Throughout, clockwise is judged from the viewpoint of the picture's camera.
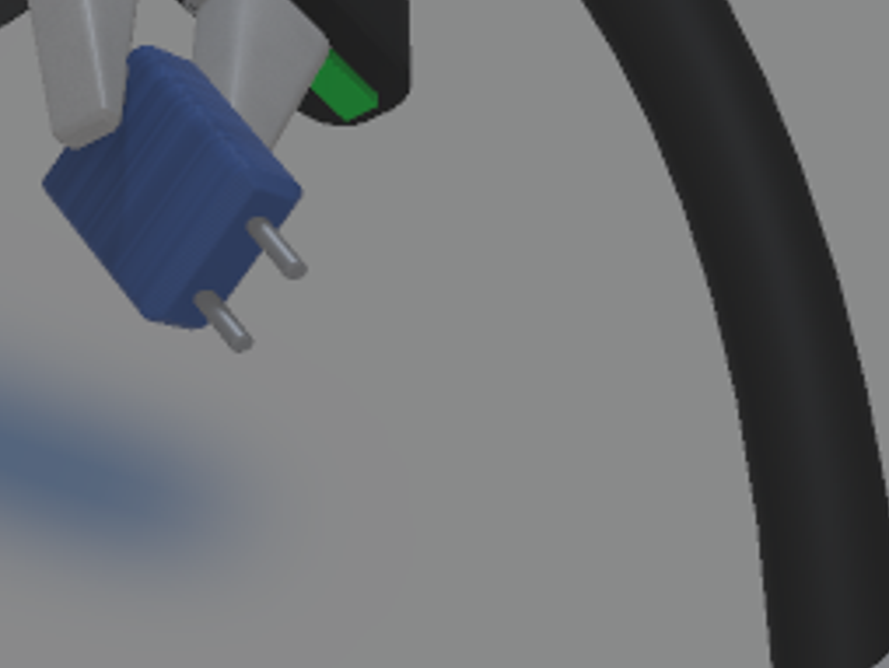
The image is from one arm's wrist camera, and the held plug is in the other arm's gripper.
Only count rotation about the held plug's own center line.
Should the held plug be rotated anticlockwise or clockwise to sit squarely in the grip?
Clockwise

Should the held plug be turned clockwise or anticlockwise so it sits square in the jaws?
Clockwise
